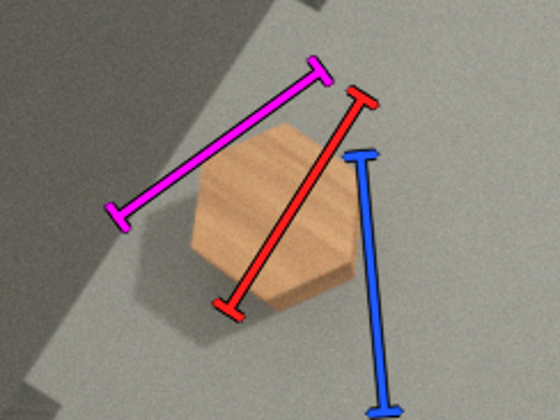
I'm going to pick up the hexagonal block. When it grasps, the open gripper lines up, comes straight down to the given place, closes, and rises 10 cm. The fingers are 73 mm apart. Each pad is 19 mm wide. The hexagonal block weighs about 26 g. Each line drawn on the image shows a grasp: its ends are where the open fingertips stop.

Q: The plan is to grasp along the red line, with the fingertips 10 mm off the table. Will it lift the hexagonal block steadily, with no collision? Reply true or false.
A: true
